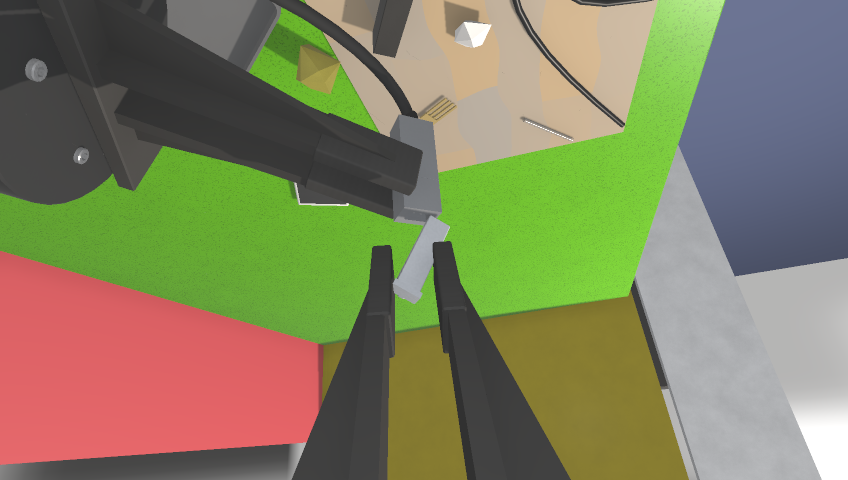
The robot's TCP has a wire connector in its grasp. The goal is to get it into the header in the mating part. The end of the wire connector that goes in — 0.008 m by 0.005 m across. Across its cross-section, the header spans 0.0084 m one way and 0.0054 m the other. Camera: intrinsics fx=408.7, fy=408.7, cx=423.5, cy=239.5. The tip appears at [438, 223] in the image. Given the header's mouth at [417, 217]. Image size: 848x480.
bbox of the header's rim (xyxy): [403, 211, 431, 222]
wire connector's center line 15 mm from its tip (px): [422, 256]
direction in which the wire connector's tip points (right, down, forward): [0.37, -0.75, 0.55]
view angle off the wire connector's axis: 53.5°
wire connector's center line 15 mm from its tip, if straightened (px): [441, 263]
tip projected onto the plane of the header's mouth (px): [437, 218]
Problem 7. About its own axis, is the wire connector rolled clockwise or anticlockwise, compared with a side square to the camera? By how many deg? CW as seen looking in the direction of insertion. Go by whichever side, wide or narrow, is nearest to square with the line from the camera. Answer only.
7.0° clockwise
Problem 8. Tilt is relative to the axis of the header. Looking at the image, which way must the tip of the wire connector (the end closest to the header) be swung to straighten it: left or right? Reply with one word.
left
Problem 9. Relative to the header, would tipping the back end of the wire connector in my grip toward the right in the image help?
Yes
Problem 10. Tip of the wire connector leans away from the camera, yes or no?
Yes
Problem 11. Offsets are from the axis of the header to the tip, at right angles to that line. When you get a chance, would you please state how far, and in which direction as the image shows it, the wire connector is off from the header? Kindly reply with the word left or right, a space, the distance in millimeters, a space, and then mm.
right 7 mm
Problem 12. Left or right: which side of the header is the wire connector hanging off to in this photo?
right
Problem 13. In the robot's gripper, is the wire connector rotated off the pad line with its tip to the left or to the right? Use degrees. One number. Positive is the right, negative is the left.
25.8
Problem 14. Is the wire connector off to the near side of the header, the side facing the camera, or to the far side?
far
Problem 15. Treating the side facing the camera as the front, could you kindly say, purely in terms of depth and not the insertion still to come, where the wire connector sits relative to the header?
Behind it
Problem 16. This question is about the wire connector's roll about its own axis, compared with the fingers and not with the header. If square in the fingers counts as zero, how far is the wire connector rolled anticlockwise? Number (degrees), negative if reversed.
-22.3
